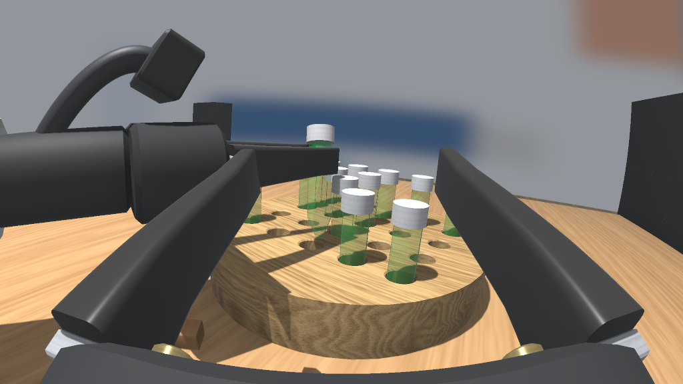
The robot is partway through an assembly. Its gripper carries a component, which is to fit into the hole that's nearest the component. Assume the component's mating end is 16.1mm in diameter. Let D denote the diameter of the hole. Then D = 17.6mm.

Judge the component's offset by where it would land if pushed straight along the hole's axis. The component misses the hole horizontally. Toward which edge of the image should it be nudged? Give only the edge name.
left
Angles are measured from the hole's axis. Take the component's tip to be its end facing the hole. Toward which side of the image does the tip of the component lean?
Right
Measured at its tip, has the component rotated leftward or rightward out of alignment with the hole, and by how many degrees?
Rightward, 3°
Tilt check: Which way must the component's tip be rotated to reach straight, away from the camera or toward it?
The tip must be rotated 16° away from the camera.
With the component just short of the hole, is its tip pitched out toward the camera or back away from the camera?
Out toward the camera
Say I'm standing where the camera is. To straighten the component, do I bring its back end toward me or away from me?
Toward
